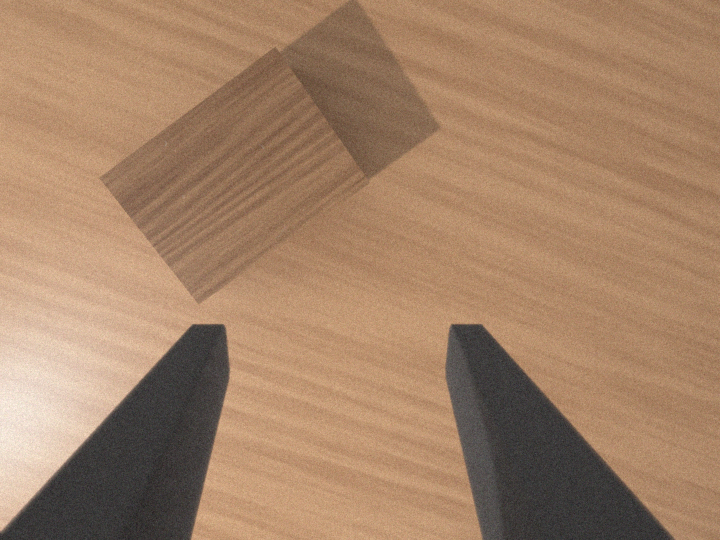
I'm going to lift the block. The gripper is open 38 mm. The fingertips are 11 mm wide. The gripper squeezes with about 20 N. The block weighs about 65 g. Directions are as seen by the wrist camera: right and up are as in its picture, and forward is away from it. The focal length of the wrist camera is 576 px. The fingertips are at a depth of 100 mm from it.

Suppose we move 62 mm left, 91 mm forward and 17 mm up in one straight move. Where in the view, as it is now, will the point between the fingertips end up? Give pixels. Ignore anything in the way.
(160, 260)

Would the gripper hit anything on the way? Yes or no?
No

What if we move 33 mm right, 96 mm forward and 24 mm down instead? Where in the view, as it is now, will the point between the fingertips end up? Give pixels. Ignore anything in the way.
(445, 380)

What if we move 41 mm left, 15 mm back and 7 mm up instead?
(57, 314)

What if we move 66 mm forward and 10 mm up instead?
(346, 283)

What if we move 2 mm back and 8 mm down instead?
(337, 401)
